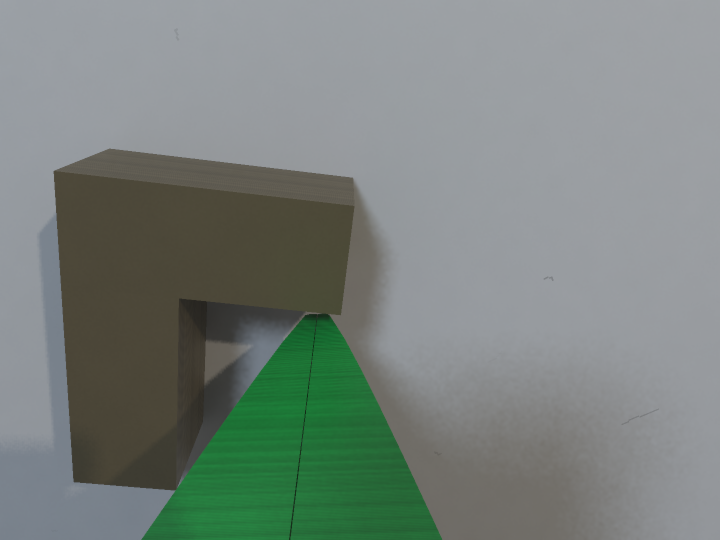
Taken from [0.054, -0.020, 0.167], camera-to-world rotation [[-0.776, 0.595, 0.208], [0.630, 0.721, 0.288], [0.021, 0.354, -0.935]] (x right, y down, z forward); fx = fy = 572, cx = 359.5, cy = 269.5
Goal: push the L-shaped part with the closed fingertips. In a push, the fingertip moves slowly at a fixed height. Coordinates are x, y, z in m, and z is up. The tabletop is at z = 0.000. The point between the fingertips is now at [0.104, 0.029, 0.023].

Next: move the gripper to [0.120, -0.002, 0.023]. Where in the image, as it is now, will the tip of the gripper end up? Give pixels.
[198, 273]

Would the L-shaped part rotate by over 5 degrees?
Yes.

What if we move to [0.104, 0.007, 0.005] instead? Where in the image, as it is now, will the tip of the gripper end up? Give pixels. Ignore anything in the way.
[272, 241]

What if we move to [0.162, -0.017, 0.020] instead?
[59, 319]
